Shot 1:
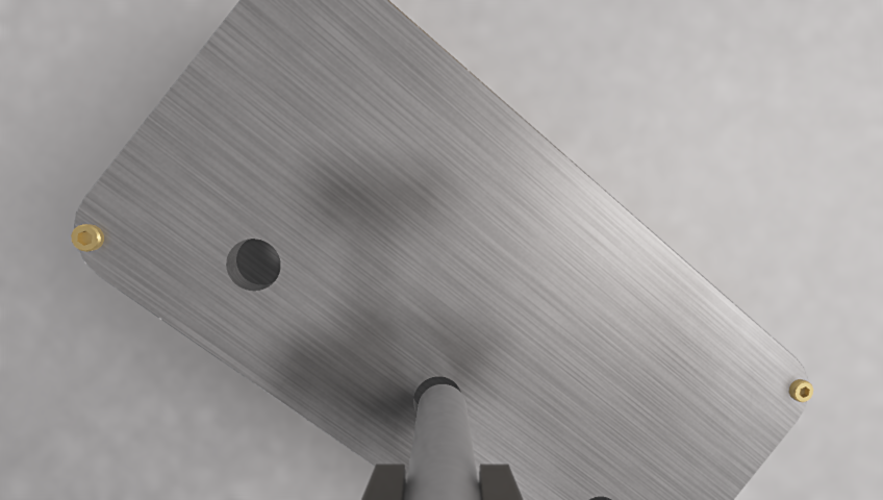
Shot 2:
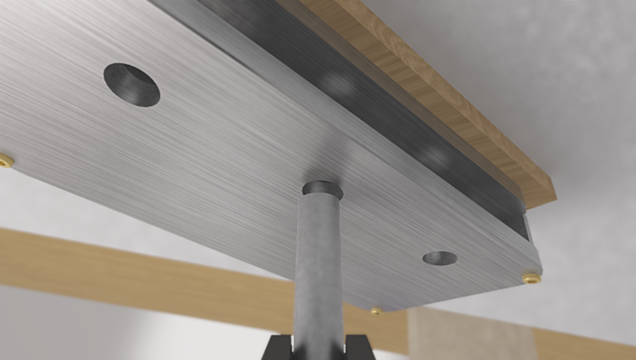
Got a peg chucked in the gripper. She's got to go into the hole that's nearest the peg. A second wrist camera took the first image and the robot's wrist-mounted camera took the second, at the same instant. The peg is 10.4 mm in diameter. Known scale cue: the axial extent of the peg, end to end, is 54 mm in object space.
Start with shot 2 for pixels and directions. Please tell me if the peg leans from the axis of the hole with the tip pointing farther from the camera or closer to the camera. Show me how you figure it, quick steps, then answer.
Tip at [318, 202]
30 mm back along its center line: [318, 331]
If it were straight, that would be at [300, 327]
The difference has a component of 3.1 px farther from the camera
At about 1.24 px/mm, that's 3.1 / 1.24 = 2.5 mm
Its back end leans asin(2.5 / 30) = 5° that way, so its tip points closer to the camera
Answer: Closer
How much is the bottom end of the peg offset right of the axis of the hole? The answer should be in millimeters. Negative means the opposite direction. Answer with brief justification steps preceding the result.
Tip at [318, 202], hole at [322, 192]
Gap along the axis ≈ 3.4 mm
Pushed straight in, it lands at [320, 191]
Its miss has a component of 2.4 px left
Scale that way ≈ 3.89 px/mm
Offset = 2.4 / 3.89 = 0.6 mm
Answer: -0.6
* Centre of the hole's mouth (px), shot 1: [437, 400]
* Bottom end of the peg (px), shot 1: [442, 408]
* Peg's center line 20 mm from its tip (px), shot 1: [442, 446]
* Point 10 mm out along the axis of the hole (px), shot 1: [443, 420]
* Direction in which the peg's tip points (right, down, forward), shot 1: [0.00, -0.01, 1.00]
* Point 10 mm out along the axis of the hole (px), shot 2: [317, 226]
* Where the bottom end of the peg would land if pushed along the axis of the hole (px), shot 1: [440, 402]
